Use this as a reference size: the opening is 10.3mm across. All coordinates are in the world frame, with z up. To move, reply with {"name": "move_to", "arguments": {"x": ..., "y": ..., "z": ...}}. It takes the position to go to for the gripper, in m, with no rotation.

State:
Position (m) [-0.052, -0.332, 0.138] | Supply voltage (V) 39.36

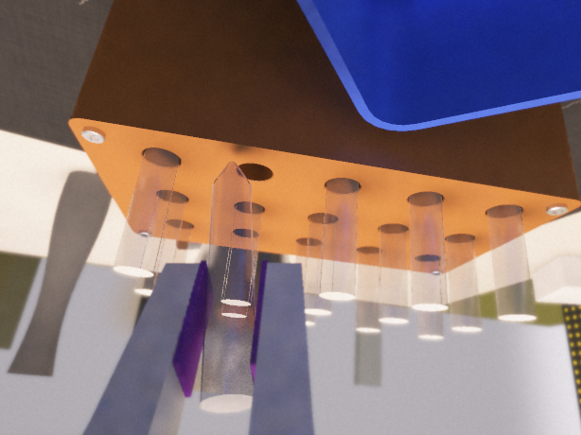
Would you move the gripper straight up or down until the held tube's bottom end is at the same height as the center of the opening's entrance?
{"name": "move_to", "arguments": {"x": -0.052, "y": -0.332, "z": 0.134}}
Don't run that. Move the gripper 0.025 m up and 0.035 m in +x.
{"name": "move_to", "arguments": {"x": -0.017, "y": -0.332, "z": 0.163}}
